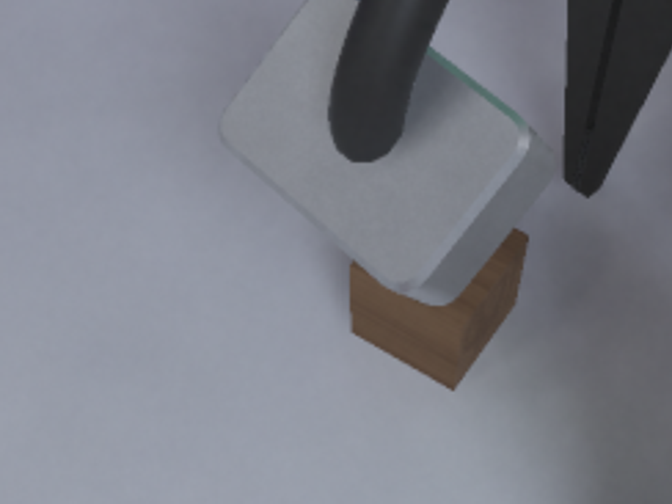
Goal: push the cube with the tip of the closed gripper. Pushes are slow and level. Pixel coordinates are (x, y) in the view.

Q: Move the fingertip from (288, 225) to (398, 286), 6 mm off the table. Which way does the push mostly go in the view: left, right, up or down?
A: right

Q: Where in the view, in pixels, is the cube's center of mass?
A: (436, 285)

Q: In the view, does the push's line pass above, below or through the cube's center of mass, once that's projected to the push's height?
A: Through it

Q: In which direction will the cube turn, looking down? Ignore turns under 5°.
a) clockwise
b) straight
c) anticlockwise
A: b
